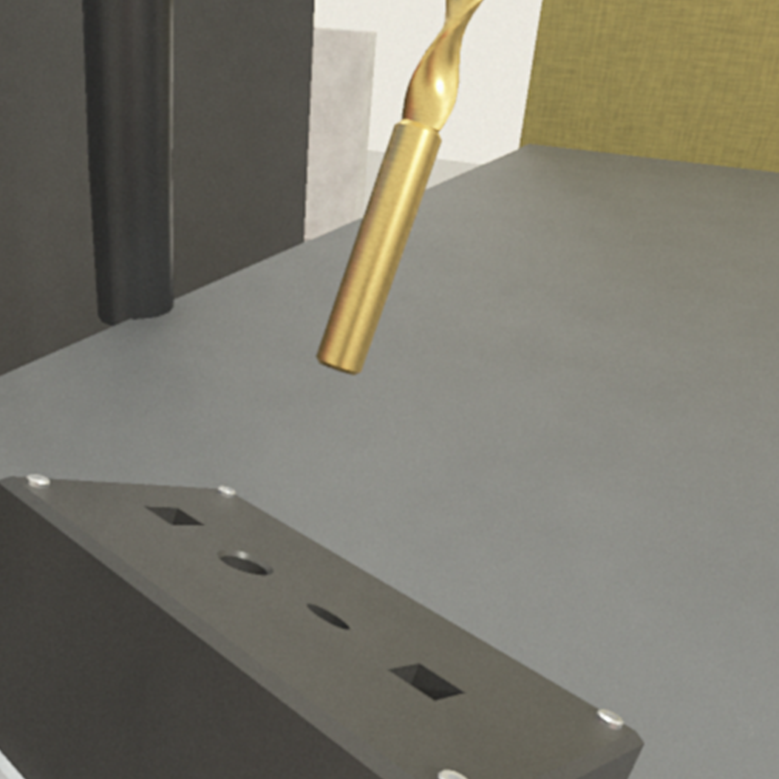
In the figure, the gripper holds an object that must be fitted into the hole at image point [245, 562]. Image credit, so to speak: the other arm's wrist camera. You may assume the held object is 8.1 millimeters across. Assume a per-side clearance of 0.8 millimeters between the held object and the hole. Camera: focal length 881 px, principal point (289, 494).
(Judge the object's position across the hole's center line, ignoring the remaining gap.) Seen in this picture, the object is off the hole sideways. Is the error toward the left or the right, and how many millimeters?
Toward the right, 4 mm
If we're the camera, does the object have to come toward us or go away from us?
away from us
